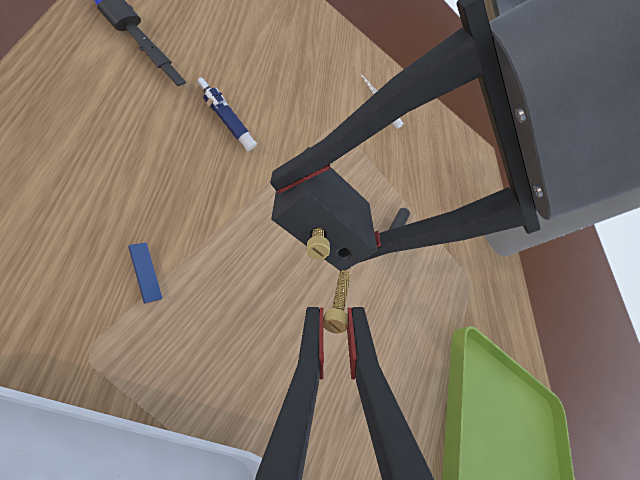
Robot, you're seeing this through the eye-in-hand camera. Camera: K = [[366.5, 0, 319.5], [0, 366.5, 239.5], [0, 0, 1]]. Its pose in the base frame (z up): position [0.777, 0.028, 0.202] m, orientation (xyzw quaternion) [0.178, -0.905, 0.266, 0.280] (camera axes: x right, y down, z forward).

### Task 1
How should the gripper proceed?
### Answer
Swing the grasped screw's back end 11° to the right, pivoting on its leading end. Then push it straight in.
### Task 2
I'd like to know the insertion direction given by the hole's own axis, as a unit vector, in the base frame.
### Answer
[0.00, -0.96, -0.27]
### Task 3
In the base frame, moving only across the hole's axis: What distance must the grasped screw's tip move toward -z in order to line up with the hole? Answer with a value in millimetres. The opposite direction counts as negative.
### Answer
-0.2
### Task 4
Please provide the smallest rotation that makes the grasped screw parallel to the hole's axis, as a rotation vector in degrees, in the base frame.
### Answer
[7, -2, 8]
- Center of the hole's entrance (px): (343, 254)
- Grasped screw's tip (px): (344, 274)
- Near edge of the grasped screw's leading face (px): (344, 270)
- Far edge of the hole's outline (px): (344, 258)
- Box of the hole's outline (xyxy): [337, 249, 350, 258]
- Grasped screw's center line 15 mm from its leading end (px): (339, 301)
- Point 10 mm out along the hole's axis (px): (345, 270)
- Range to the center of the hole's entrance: 16.6 cm
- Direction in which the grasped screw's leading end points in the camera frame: [0.19, -0.65, 0.73]
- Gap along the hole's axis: 12.2 mm
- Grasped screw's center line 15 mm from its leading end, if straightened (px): (346, 301)
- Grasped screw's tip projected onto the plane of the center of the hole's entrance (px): (343, 254)
